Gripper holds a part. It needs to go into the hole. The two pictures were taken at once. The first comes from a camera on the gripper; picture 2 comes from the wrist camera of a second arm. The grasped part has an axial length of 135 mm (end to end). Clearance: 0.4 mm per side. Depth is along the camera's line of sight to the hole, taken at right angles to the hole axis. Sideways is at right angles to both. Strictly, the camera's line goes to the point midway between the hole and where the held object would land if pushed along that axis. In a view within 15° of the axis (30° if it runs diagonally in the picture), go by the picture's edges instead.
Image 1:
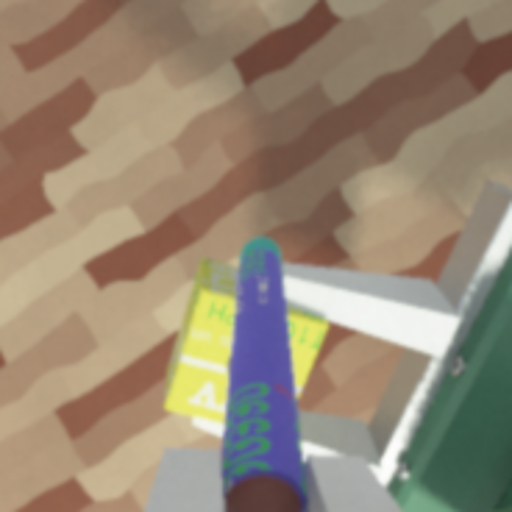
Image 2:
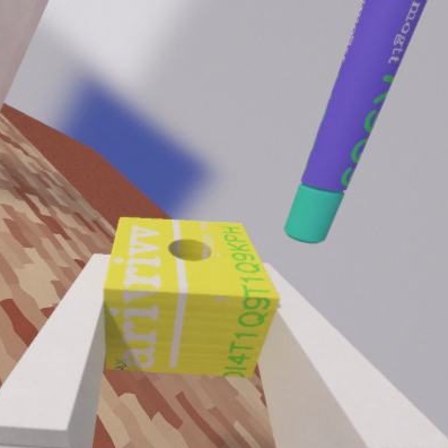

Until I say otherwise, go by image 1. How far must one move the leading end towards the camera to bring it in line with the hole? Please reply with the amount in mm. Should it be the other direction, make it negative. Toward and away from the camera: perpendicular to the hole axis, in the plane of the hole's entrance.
-29.1
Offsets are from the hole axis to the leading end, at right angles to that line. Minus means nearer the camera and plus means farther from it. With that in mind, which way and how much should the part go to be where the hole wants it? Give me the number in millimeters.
+29.1 mm
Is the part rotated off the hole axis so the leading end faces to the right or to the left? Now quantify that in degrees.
2.8 degrees right
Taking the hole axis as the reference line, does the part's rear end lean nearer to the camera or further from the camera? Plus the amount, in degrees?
5.5 degrees nearer
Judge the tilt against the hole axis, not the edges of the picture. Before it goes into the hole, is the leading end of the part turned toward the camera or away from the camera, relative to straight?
away
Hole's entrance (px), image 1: (246, 365)
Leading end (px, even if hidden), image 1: (260, 257)
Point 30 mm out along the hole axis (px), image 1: (252, 421)
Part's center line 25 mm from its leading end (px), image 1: (260, 283)
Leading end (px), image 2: (302, 237)
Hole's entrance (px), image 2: (189, 249)
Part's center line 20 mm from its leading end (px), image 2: (334, 155)
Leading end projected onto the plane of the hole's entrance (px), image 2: (300, 243)
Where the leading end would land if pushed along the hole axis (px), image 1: (260, 254)
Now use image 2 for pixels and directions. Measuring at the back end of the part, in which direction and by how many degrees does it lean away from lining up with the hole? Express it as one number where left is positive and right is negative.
-1.8°
